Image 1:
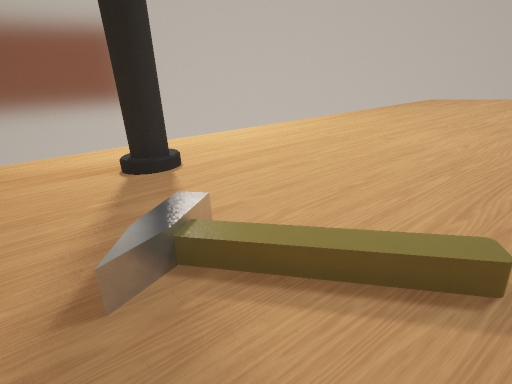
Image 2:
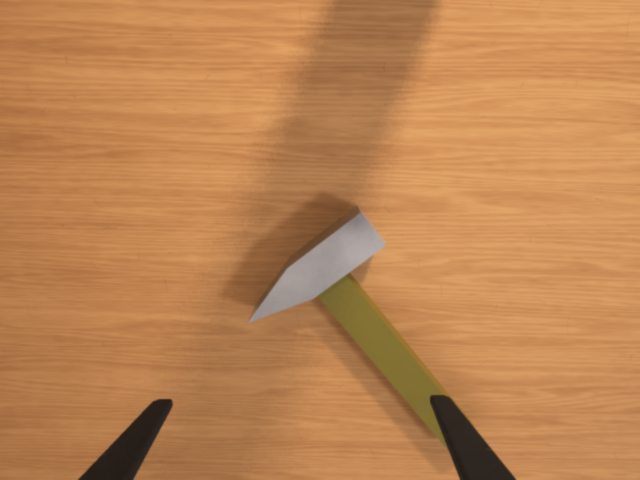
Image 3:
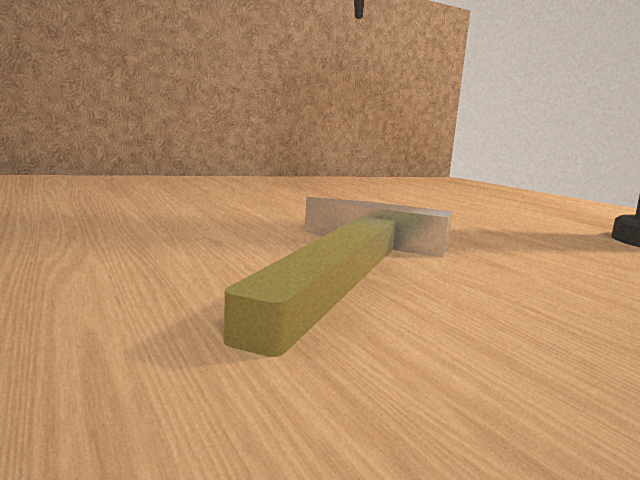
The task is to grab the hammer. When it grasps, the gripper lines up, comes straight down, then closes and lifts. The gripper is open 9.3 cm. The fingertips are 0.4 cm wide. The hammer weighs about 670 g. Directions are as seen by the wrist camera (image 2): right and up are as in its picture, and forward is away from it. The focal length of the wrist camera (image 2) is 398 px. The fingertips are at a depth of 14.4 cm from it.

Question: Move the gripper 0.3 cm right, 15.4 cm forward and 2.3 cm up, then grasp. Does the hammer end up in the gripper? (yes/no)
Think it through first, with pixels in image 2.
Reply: Open fingertips: [252, 288] and [376, 286]
Their height above the table: 1.4 cm
Way in: clear.
The fingers overlap it by 1.5 cm from their tips.
They meet a corner or a slope.
That's too steep for friction to hold.
Answer: no
